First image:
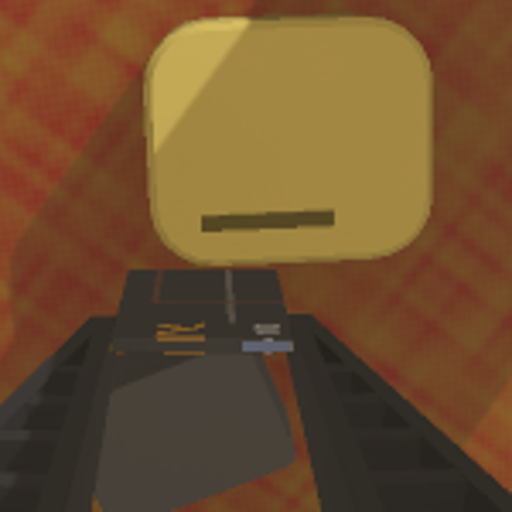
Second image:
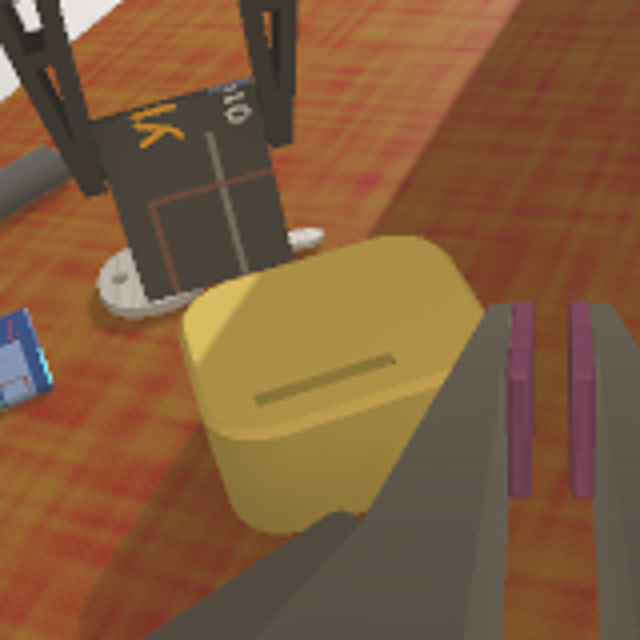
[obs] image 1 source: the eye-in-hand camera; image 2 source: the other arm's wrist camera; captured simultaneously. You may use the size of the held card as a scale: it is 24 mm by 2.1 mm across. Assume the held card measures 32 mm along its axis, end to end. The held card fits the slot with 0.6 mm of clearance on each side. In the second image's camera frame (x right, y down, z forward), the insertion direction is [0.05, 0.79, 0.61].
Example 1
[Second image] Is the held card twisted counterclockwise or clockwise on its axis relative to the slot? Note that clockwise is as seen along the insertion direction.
Clockwise

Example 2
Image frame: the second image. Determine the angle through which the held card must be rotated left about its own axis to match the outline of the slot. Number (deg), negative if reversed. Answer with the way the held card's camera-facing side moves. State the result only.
-3

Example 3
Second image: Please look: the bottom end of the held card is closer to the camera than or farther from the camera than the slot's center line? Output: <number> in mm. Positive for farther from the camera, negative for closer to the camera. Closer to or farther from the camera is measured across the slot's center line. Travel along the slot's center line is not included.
-3

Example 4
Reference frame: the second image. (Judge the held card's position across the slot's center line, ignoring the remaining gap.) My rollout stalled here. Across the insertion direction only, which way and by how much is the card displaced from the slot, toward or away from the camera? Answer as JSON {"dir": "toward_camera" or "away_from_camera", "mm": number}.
{"dir": "toward_camera", "mm": 3}
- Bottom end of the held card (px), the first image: x=202, y=275
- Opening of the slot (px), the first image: x=268, y=220
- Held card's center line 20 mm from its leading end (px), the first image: x=202, y=316
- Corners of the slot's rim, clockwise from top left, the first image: x=201, y=215, x=334, y=209, x=334, y=226, x=202, y=232
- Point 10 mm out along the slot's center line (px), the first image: x=272, y=233
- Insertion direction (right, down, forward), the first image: [-0.01, -0.24, 0.97]
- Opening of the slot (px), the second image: x=324, y=379
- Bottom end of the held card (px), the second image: x=220, y=279
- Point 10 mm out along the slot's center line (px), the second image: x=314, y=335
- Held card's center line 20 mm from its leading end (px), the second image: x=190, y=171
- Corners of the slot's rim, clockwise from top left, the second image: x=253, y=395, x=390, y=352, x=395, y=363, x=257, y=407
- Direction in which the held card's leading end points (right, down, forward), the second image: [0.07, 0.79, 0.61]
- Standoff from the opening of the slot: 28 mm
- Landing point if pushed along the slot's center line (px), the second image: x=256, y=408
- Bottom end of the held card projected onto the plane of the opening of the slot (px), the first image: x=201, y=234
